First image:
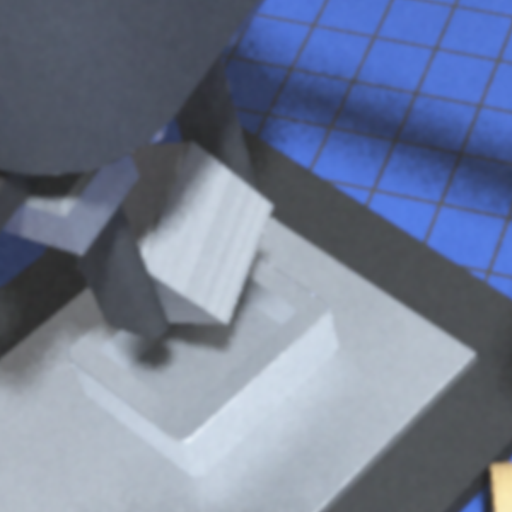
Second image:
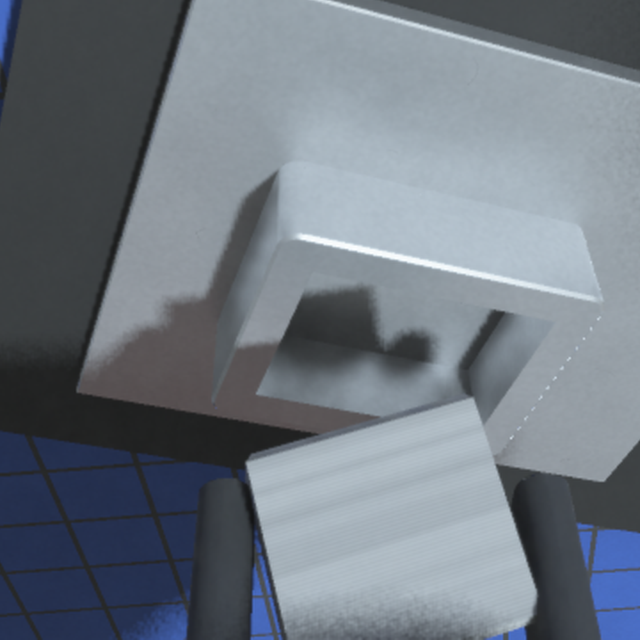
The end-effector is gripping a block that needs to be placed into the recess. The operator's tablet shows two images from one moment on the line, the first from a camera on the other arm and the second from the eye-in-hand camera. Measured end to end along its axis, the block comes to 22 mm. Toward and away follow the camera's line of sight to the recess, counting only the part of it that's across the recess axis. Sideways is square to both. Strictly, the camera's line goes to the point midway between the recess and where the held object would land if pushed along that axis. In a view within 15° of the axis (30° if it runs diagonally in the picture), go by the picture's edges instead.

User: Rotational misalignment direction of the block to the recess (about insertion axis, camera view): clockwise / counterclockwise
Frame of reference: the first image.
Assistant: counterclockwise

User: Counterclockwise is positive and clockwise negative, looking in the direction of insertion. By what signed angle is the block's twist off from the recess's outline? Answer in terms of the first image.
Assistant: +18°

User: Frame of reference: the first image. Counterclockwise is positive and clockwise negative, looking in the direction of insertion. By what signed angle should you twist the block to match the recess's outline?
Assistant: -18°

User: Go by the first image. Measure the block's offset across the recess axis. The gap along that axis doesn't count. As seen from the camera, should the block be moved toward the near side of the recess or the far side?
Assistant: near

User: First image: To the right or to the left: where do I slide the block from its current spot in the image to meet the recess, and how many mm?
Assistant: To the left, 7 mm

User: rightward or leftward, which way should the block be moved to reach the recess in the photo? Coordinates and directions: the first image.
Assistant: leftward

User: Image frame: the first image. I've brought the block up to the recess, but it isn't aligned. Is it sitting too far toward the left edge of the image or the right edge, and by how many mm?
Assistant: The right edge, 7 mm

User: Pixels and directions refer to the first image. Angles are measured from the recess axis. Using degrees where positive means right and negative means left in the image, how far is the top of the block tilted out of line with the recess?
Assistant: -30°

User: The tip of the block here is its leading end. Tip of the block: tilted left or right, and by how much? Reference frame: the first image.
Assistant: Right by 30°
